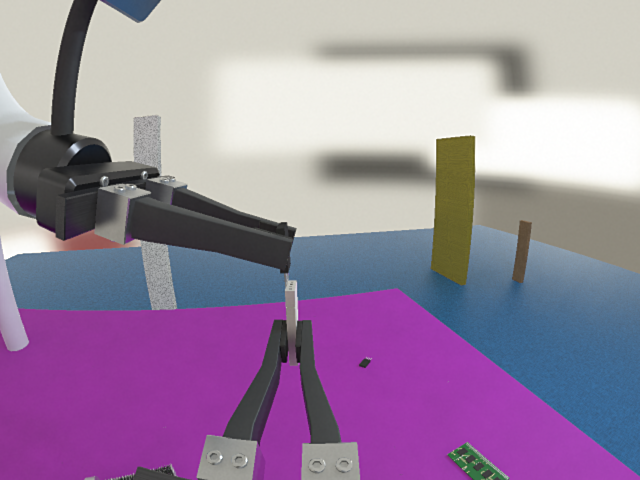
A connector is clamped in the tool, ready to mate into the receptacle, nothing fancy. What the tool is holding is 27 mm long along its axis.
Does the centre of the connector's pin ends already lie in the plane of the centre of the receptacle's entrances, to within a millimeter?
Yes

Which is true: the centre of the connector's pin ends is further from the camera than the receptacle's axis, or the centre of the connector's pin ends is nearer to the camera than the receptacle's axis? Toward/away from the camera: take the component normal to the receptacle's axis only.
Further

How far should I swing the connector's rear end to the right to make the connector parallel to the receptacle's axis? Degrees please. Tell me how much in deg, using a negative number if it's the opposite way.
+3

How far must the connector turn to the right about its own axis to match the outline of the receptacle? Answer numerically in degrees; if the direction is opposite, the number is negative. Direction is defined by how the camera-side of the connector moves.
0
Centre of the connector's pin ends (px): (287, 282)
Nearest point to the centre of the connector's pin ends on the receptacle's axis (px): (290, 284)
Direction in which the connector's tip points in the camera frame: [0.05, 0.97, 0.25]
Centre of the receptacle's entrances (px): (291, 285)

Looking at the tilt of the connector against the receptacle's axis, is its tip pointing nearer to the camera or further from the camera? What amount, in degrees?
1° further
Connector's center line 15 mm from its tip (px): (284, 251)
